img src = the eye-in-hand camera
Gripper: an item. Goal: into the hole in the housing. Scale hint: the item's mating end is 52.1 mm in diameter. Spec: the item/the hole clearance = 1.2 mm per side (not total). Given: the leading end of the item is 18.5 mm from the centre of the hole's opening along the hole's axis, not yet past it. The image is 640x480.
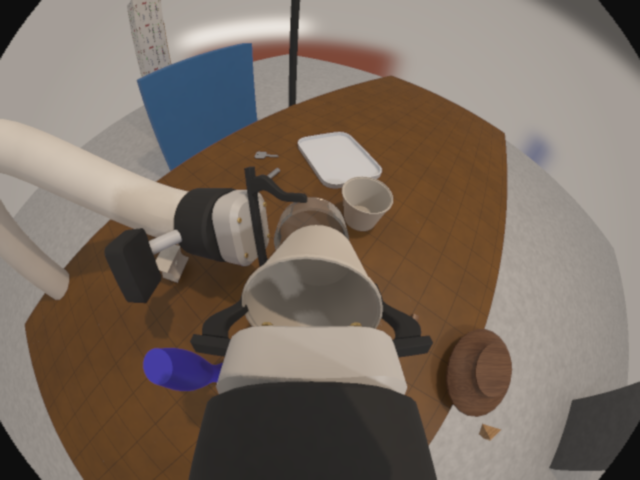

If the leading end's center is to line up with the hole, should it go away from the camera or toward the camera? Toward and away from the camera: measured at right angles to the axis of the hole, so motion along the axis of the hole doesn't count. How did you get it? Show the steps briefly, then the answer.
Leading end at (317, 258), hole at (311, 243)
Gap along the axis ≈ 18.5 mm
Pushed straight in, it lands at (317, 245)
Its miss has a component of 2.3 px away from the camera
Scale that way ≈ 1.12 px/mm
Offset = 2.3 / 1.12 = 2.1 mm
Answer: toward
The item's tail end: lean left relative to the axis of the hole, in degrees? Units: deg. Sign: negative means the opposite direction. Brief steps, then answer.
Leading end at (317, 258)
50 mm back along its center line: (311, 309)
If it were straight, that would be at (319, 307)
The difference has a component of 7.4 px left
At about 1.86 px/mm, that's 7.4 / 1.86 = 4.0 mm
Its tail end leans asin(4.0 / 50) = 5° that way, so its leading end points right
Answer: +5
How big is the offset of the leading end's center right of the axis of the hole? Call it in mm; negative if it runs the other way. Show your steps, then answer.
Leading end at (317, 258), hole at (311, 243)
Gap along the axis ≈ 18.5 mm
Pushed straight in, it lands at (317, 245)
Its miss has a component of 5.6 px right
Scale that way ≈ 1.28 px/mm
Offset = 5.6 / 1.28 = 4.4 mm
Answer: +4.4
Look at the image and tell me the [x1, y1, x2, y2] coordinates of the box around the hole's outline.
[276, 210, 345, 271]
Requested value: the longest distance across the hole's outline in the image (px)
69 px
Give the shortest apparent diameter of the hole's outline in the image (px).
61 px
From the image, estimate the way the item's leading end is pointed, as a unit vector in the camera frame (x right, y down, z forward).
[0.05, -0.48, 0.87]
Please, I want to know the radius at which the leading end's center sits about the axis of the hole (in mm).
4.9 mm
